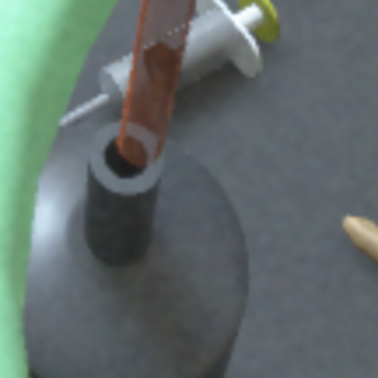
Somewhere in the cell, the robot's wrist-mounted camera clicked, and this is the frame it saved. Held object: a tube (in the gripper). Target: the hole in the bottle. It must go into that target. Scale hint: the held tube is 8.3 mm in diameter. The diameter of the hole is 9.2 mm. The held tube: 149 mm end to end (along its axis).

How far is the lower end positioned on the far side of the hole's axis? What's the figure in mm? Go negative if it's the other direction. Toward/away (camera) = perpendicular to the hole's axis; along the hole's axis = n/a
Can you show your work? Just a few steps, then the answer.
Lower end at [140, 144], hole at [125, 156]
Gap along the axis ≈ 21.1 mm
Pushed straight in, it lands at [132, 201]
Its miss has a component of 42.9 px towards the camera
Scale that way ≈ 4.89 px/mm
Offset = 42.9 / 4.89 = 8.8 mm
=> -8.8
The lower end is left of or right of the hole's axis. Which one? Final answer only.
right
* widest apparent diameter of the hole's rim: 46 px
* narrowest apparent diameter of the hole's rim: 42 px
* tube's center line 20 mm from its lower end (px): [152, 82]
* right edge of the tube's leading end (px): [162, 149]
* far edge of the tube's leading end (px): [142, 123]
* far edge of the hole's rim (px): [128, 135]
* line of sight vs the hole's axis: 29 degrees
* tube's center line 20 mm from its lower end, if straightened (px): [148, 82]
